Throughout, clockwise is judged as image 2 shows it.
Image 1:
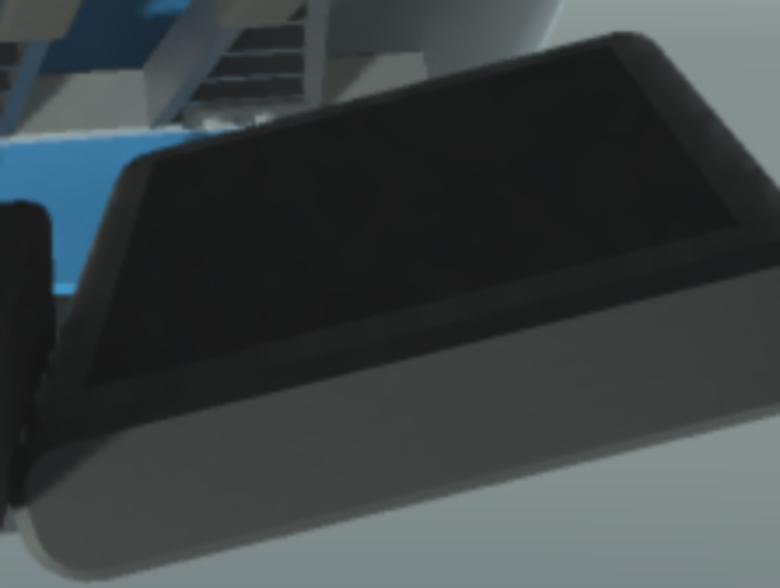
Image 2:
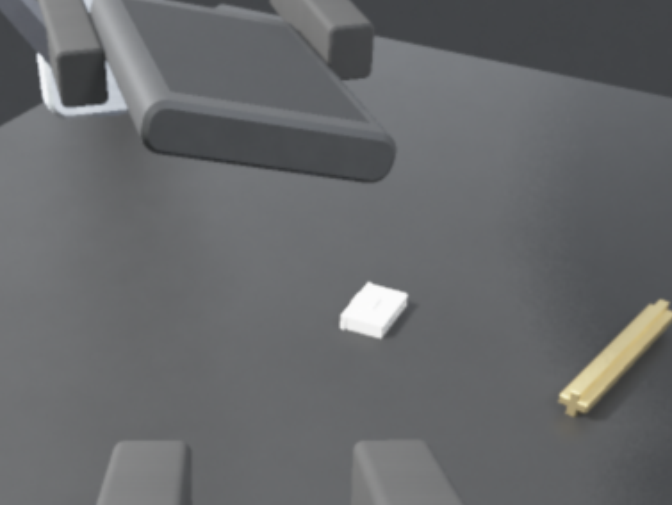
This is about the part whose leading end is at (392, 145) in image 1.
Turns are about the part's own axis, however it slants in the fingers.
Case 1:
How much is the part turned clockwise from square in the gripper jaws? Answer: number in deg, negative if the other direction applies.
+14
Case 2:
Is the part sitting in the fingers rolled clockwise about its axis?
Yes
